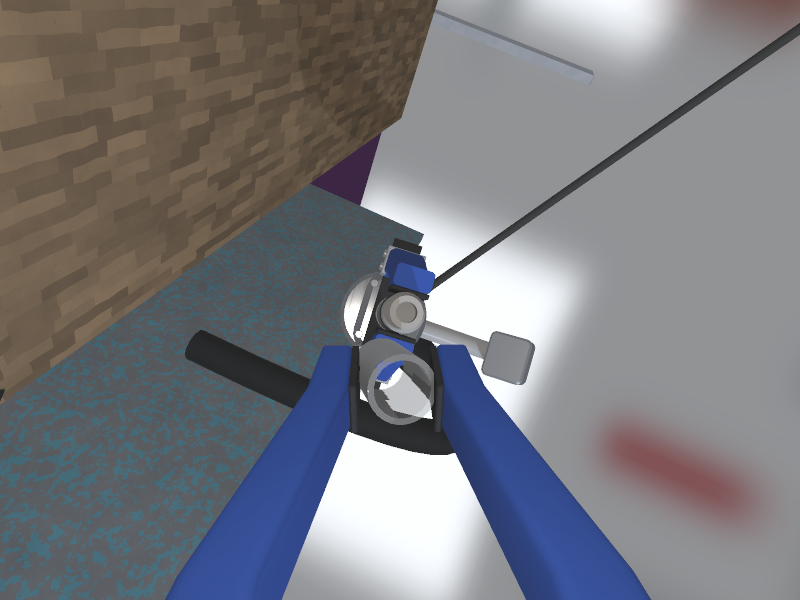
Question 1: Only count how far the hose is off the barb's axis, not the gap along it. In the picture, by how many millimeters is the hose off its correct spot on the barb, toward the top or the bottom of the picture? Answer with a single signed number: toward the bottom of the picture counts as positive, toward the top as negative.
+19.2 mm
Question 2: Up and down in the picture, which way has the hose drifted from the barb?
Down
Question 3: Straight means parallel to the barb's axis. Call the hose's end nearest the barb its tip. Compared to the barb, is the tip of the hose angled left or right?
Left.
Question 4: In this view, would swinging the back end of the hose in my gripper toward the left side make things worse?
No
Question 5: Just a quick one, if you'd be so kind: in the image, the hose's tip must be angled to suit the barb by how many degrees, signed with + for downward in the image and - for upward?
+5.4°
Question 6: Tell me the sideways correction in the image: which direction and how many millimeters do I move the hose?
Right, 9.9 mm
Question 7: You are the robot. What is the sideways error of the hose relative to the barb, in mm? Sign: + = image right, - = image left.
-9.9 mm
